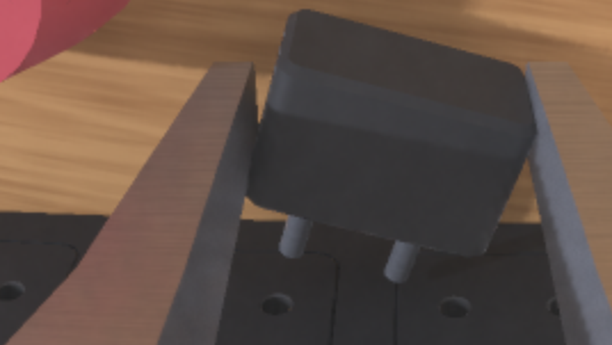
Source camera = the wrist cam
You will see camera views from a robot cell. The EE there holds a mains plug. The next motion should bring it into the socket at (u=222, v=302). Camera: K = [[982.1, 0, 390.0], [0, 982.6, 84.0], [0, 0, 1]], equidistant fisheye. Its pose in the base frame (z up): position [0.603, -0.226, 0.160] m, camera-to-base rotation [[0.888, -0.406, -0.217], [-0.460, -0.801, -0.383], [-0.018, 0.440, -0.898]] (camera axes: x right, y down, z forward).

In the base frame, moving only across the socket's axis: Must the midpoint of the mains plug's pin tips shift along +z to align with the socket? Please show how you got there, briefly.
Move right ≈ -21.6 mm, along [0.88, -0.45, -0.15]
Move farther from the camera ≈ -2.6 mm, along [-0.14, 0.07, -0.99]
z: -21.6 × -0.15 + -2.6 × -0.99 = 5.8 mm
=> yes
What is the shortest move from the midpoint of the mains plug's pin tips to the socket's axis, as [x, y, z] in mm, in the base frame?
[-18.6, 9.6, 6.0]
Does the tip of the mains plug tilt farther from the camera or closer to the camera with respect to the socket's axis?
farther
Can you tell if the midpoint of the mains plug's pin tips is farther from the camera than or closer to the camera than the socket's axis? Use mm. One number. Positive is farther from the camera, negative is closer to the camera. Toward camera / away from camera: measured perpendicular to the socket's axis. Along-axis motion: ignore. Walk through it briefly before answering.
Tip at x=343, y=264, socket at x=222, y=302
Gap along the axis ≈ 4.5 mm
Pushed straight in, it lands at x=344, y=284
Its miss has a component of 9.2 px farther from the camera
Scale that way ≈ 3.48 px/mm
Offset = 9.2 / 3.48 = 2.6 mm
=> +2.6
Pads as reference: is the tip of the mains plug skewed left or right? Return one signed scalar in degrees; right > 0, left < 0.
-16
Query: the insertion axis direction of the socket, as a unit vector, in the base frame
[-0.46, -0.89, 0.00]
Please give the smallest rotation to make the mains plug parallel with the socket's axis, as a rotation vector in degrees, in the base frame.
[-3, 1, 16]
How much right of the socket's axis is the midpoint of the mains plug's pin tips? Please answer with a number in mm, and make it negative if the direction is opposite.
+21.6
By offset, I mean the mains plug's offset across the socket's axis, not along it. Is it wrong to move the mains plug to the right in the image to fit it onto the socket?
Yes
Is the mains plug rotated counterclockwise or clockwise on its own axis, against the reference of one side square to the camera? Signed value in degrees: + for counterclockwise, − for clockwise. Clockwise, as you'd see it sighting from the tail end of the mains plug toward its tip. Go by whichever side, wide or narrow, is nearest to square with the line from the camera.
+10
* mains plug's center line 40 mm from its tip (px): x=410, y=71
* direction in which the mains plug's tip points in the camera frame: [-0.28, 0.84, 0.47]
